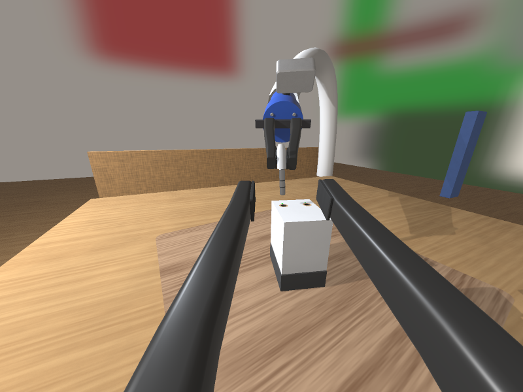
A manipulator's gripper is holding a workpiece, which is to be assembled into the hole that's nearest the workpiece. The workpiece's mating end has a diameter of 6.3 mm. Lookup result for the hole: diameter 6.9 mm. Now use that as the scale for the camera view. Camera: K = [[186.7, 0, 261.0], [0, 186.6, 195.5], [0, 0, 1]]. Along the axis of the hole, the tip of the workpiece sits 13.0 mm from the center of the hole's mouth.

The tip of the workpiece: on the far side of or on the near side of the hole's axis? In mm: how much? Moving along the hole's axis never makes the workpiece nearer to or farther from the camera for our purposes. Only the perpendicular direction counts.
Hard to tell from this view: somewhere between 8.0 mm to the near side and 7.0 mm to the far side. A closer look or another angle would help.
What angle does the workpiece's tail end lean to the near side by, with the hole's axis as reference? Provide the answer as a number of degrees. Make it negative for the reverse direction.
0
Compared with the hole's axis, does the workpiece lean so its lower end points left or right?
right
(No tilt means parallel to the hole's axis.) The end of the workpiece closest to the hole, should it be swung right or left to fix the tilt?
It should be swung left.
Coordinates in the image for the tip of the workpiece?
(282, 194)
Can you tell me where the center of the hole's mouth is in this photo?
(283, 205)
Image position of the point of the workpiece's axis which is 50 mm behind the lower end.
(281, 149)
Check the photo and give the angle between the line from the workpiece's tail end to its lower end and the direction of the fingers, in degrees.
68 degrees
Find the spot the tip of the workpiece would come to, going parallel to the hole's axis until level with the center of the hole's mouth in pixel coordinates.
(282, 205)
